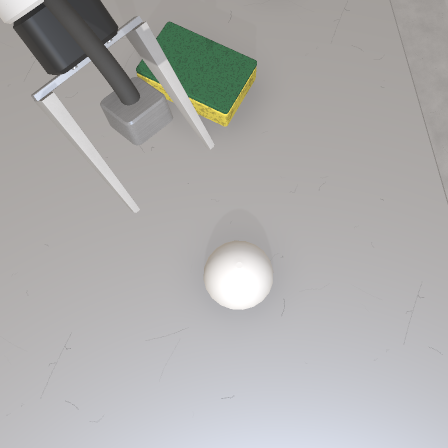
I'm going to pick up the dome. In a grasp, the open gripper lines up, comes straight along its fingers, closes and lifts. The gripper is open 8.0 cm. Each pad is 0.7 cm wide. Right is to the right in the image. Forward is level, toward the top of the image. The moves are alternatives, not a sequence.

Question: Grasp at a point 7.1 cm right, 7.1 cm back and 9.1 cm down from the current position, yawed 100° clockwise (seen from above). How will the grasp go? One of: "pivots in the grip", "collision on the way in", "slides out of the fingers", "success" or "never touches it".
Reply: collision on the way in

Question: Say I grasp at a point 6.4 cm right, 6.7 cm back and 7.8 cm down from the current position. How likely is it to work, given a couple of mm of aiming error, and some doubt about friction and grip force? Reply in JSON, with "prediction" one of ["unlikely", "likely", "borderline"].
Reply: {"prediction": "unlikely"}

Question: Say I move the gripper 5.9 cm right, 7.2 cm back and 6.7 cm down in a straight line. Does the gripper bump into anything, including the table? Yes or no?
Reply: No

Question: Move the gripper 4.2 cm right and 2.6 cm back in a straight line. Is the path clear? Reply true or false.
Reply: true
